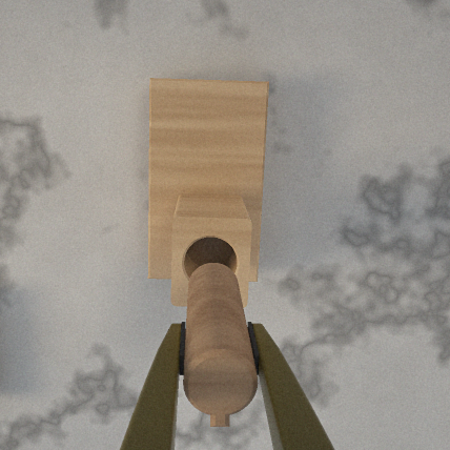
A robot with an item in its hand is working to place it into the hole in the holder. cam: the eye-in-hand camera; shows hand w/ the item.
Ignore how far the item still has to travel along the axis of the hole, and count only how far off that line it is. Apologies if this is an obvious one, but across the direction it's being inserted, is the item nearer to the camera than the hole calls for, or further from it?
further
